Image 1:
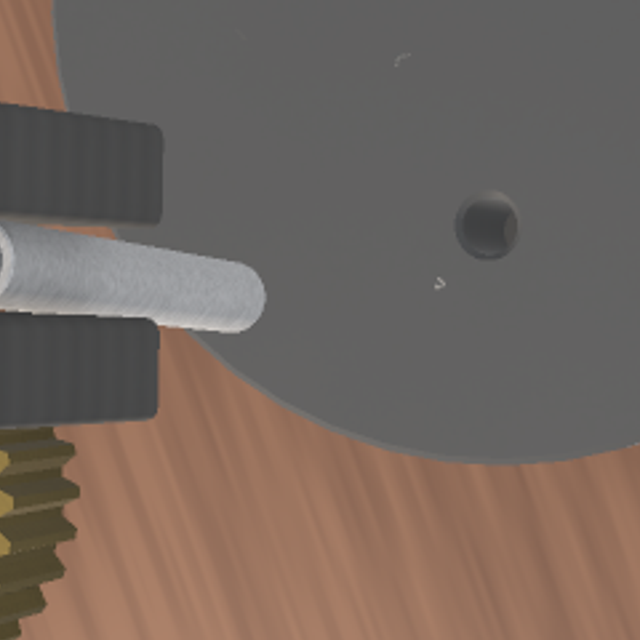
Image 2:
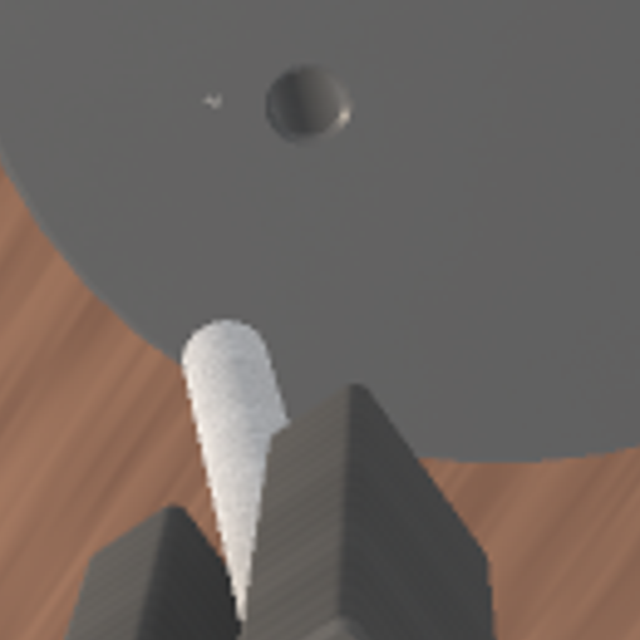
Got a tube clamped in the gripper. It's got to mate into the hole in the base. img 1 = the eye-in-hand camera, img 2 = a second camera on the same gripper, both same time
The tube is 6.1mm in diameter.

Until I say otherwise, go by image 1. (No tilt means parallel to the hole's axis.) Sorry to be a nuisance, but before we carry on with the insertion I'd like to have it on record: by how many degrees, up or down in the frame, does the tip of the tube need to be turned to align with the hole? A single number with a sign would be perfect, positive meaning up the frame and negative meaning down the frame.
+3°
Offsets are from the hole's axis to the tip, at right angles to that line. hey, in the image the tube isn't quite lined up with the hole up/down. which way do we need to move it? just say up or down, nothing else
up
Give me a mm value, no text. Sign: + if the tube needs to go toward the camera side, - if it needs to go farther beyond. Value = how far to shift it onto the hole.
6.5
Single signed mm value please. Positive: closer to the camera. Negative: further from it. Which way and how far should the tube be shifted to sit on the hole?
6.5
